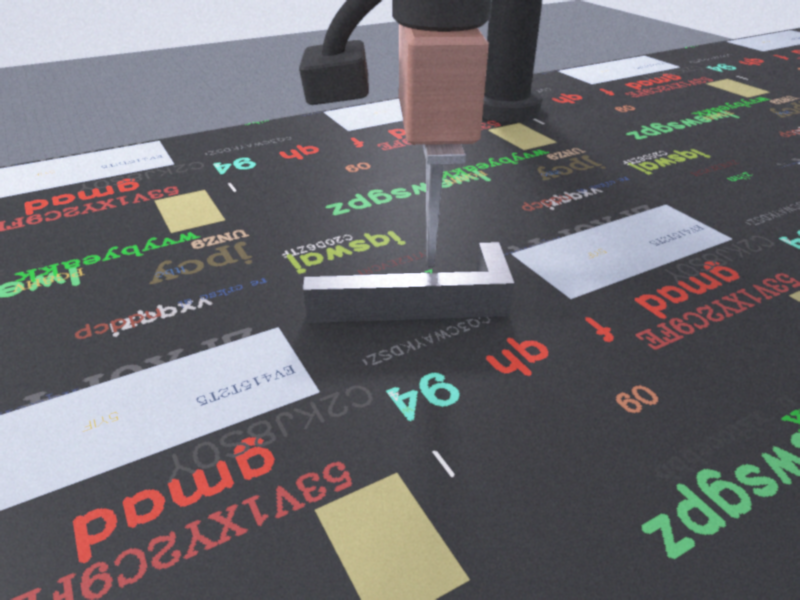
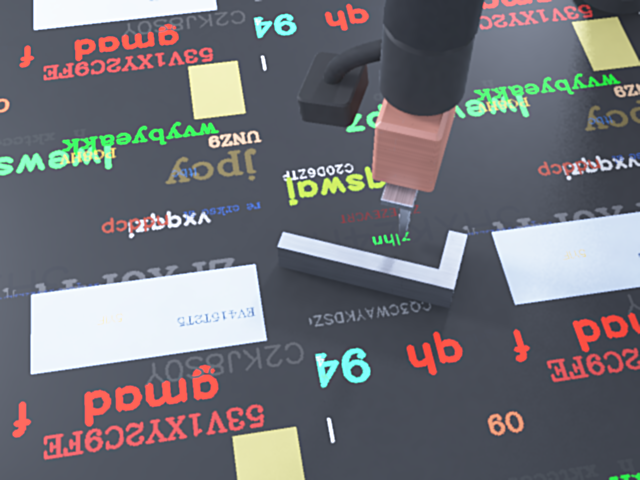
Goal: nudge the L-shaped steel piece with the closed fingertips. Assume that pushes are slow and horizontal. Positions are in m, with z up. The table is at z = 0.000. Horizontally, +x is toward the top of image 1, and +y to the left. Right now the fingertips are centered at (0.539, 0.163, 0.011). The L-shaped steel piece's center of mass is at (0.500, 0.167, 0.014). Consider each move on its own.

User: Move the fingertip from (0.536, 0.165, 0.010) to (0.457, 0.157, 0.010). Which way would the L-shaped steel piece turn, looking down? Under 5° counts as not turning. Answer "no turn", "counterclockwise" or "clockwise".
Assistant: clockwise

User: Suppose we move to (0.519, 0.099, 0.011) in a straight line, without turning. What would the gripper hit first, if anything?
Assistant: The L-shaped steel piece

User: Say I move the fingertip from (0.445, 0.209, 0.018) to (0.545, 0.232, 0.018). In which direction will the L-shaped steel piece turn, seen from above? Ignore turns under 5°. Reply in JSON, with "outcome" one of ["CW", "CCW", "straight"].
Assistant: {"outcome": "CW"}

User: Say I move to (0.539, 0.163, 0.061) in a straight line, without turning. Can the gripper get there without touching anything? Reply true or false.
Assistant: true

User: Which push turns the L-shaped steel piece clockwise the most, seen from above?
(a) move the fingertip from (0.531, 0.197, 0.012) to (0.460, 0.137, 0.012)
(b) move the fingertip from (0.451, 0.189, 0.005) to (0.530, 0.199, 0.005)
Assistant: (b)

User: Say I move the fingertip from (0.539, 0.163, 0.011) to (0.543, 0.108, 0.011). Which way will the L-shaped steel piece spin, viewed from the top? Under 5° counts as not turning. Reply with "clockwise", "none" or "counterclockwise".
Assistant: clockwise

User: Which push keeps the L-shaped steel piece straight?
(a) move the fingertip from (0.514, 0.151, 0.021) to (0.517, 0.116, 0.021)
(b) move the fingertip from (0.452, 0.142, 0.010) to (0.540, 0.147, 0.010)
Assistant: (a)

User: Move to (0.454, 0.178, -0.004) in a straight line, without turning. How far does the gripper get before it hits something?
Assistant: About 0.033 m

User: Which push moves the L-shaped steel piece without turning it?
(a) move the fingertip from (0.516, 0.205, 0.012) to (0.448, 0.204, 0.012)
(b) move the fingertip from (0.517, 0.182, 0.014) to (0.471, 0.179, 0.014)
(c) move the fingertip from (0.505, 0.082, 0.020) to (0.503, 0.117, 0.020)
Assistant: (c)
